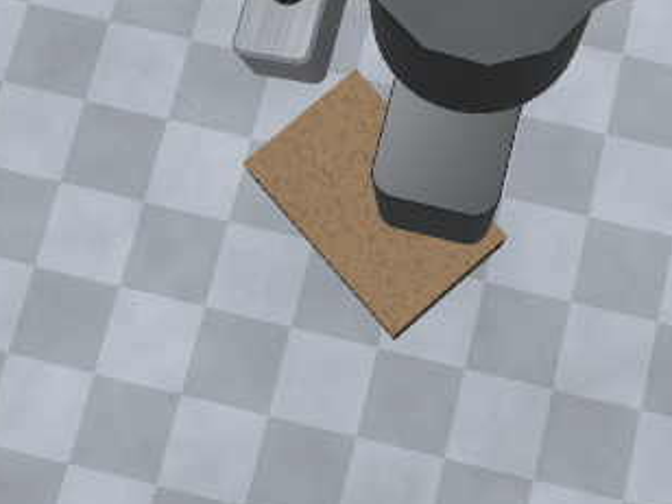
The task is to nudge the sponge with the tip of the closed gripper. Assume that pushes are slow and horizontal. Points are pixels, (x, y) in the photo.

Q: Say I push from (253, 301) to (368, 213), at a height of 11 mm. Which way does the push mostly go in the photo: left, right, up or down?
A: right

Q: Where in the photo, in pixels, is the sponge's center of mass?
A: (375, 204)

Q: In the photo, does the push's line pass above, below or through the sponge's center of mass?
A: Through it

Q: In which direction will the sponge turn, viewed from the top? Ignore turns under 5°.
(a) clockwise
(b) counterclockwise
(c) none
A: c
